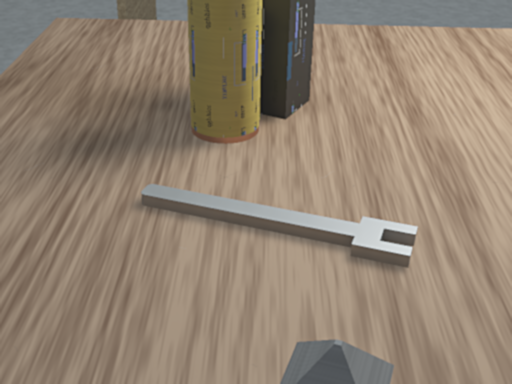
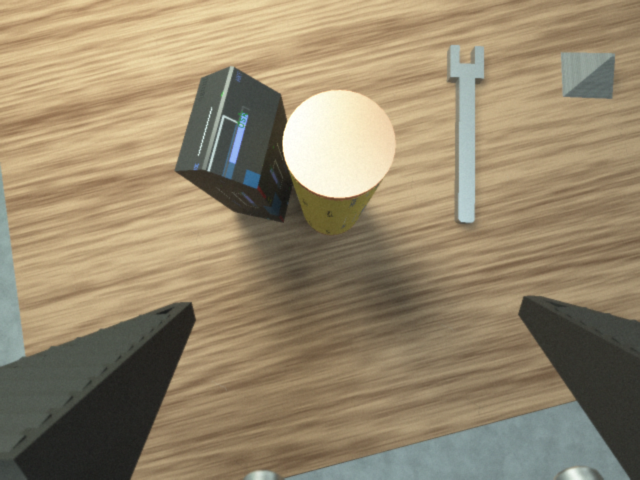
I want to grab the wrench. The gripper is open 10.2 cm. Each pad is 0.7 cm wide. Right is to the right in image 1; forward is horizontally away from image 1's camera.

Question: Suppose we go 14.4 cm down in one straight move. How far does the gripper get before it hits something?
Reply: All the way
